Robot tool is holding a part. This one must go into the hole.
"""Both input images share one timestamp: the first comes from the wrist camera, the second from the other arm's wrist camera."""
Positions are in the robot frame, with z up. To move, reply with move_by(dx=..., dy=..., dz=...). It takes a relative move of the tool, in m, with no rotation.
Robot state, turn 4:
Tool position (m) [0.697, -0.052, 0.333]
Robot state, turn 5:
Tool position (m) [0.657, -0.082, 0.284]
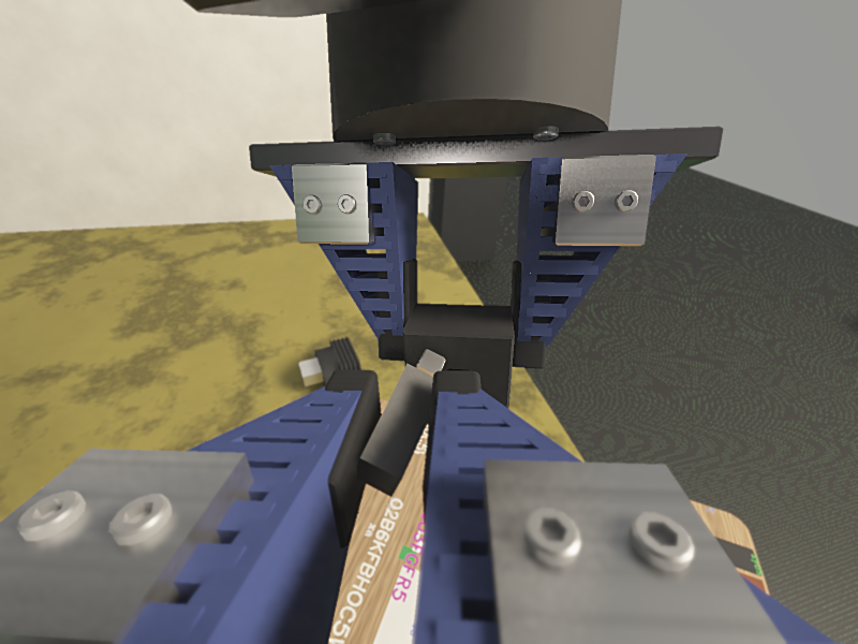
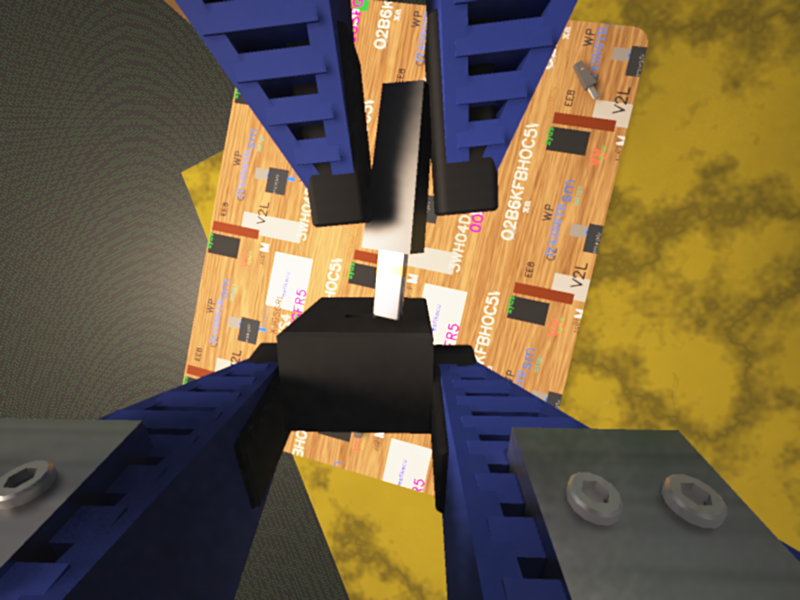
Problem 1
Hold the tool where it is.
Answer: move_by(dx=0.000, dy=0.000, dz=0.000)

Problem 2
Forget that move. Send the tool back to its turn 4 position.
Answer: move_by(dx=0.040, dy=0.030, dz=0.049)
